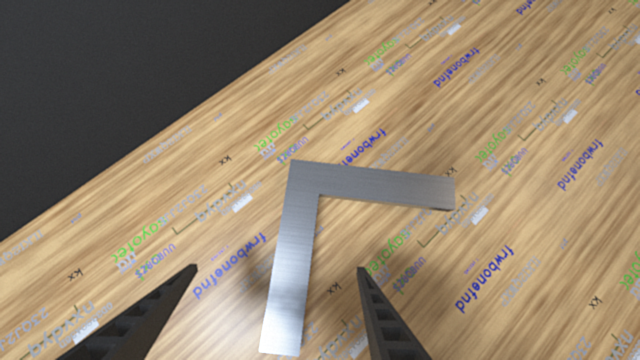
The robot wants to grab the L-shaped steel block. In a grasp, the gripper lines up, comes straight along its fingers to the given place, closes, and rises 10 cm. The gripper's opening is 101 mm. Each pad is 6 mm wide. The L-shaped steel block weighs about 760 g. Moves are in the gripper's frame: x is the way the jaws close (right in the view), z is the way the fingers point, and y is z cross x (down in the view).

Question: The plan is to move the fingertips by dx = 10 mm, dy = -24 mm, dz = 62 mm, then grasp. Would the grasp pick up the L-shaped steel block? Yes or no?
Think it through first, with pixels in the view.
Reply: Open fingertips: [240, 194] and [359, 196]
Their height above the table: 16 mm
Way in: clear.
Between the pads: nothing. They close 3 mm short of it.
Answer: No

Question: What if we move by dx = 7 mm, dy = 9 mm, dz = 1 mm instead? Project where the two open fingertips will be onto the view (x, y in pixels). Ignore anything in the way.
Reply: [210, 278] and [365, 280]
